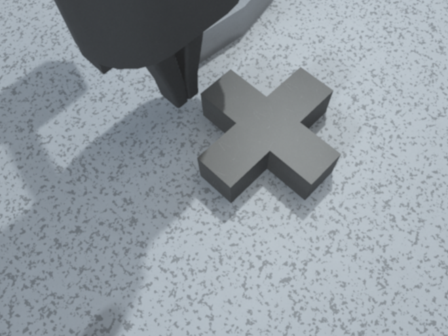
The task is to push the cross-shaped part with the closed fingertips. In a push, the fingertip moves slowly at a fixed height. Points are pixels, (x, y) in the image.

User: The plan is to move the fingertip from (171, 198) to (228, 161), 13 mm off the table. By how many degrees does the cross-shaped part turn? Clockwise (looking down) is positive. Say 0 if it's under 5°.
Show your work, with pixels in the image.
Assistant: In the image, it goes mostly right.
The center of mass is at (266, 133).
The push's line passes through the center of mass.
Pushing right, through the center of mass, slides it with almost no turn.
Answer: 0
